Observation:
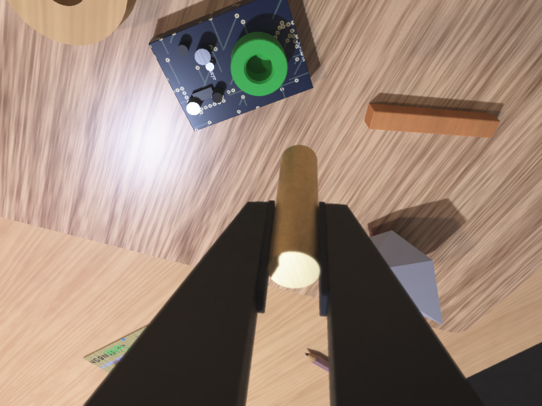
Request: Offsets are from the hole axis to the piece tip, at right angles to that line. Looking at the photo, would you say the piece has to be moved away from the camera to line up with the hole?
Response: No

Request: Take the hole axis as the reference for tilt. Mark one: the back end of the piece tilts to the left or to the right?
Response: left

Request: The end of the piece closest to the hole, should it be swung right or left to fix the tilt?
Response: It should be swung left.

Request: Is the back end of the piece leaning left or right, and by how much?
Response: Left, 9°

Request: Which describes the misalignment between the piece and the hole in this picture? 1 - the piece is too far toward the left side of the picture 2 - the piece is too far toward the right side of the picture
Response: 2
